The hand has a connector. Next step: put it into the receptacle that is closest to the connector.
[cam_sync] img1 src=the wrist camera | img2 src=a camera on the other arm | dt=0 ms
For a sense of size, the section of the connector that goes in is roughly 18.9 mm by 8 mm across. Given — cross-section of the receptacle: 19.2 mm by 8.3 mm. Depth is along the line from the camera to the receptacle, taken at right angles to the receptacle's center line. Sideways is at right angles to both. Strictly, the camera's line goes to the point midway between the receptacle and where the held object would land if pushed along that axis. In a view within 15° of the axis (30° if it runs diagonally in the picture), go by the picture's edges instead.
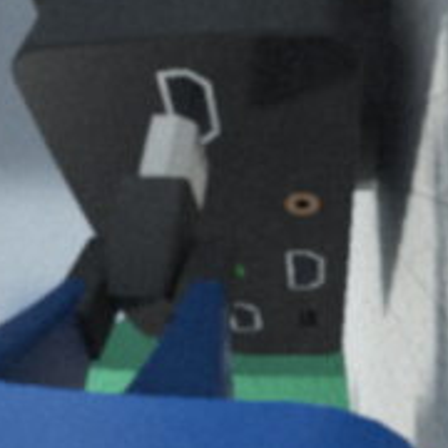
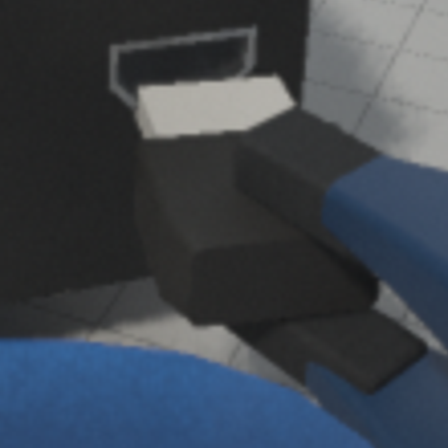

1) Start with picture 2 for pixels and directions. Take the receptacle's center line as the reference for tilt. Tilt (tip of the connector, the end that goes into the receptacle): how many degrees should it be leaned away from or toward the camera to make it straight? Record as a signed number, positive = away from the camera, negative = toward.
-5°
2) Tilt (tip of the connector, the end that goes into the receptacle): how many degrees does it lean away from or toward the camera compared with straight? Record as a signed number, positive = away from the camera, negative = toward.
5°
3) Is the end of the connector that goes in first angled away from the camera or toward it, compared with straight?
away
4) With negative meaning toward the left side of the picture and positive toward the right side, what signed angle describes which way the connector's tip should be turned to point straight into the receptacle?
-5°
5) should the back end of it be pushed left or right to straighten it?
right
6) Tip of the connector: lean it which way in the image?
Left
